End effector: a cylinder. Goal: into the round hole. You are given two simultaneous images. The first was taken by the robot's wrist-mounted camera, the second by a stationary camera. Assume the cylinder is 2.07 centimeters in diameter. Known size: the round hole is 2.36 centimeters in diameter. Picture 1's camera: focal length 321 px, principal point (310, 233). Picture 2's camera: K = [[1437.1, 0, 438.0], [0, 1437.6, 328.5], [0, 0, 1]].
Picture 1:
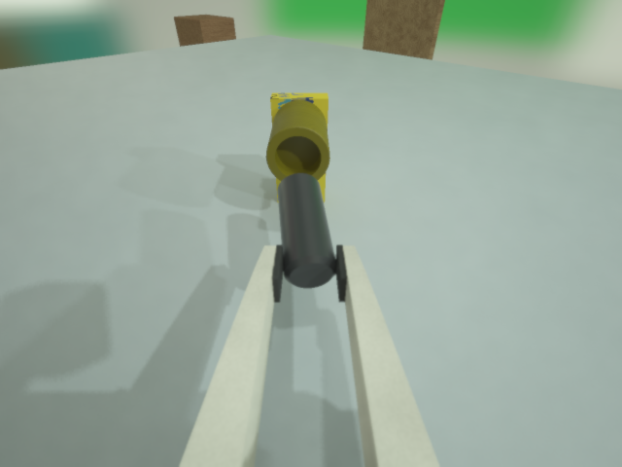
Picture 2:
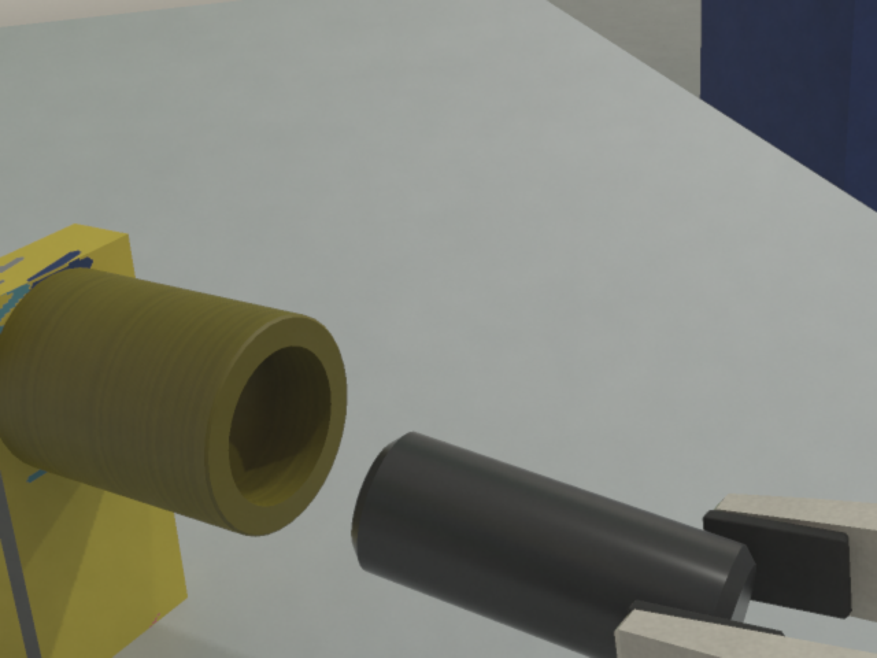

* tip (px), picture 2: (379, 497)
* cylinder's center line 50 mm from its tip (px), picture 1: (310, 272)

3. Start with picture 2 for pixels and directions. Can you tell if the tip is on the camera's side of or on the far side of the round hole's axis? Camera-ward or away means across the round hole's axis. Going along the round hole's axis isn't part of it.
far side

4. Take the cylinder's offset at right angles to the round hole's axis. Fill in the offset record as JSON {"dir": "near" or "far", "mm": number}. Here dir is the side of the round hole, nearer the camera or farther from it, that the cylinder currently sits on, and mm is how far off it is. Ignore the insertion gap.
{"dir": "far", "mm": 5}

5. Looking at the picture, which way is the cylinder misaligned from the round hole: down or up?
Down

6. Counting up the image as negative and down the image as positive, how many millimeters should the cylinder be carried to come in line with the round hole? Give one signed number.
-6 mm
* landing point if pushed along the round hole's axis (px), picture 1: (299, 172)
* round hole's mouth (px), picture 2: (282, 426)
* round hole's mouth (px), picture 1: (298, 158)
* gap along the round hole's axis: 0.016 m
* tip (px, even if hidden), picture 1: (298, 187)

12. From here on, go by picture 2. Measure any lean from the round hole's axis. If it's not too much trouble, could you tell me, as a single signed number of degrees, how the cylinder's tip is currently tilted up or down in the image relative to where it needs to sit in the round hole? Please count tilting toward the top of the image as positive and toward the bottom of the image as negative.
+4°

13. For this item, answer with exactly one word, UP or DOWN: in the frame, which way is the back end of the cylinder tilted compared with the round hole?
DOWN
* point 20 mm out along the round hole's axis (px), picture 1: (297, 177)
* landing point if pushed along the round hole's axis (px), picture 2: (290, 471)
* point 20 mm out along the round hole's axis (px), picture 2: (397, 457)

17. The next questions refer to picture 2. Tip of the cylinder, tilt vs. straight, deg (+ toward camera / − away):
11°

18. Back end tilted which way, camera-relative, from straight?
Away from the camera.
